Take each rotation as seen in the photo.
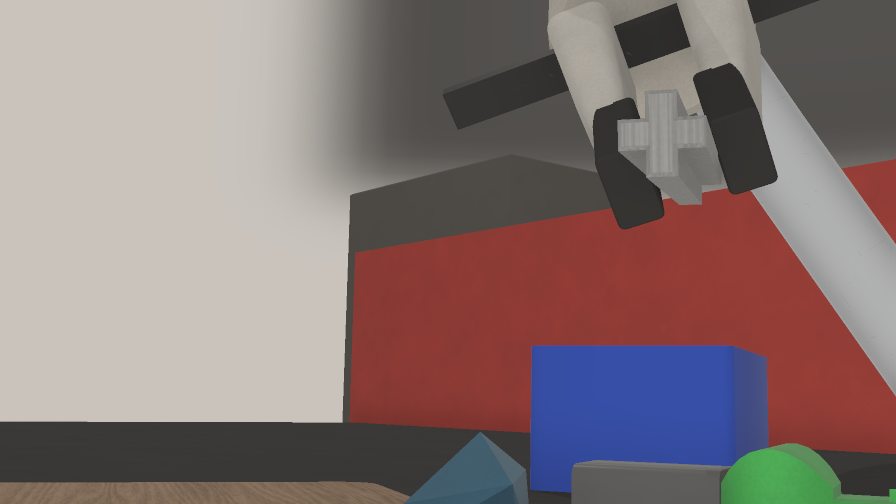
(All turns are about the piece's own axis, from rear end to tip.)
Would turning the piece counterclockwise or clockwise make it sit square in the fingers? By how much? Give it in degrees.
Counterclockwise, 16.3°
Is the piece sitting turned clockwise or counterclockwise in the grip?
Clockwise
